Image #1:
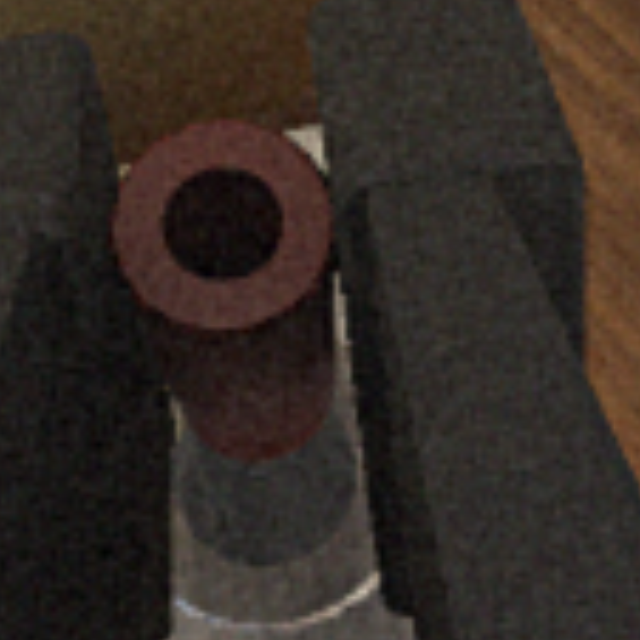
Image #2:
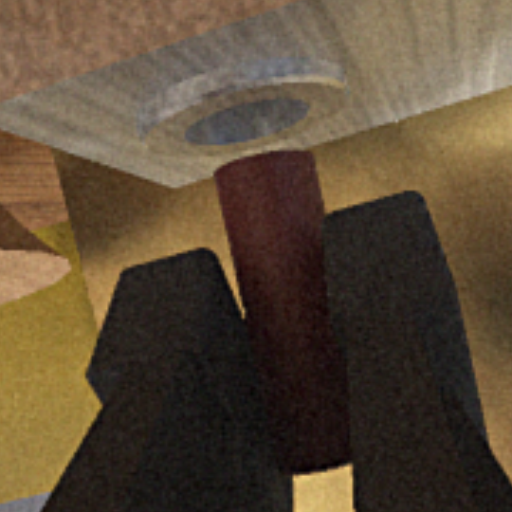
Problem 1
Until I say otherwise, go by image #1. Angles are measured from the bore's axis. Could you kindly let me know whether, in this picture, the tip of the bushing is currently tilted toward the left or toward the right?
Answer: The tip is tilted toward the left.

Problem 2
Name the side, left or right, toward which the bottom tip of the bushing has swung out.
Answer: left

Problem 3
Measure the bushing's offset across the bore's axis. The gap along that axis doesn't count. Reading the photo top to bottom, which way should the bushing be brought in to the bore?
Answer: Toward the bottom

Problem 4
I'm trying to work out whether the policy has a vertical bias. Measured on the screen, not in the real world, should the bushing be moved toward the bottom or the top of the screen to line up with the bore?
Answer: Bottom
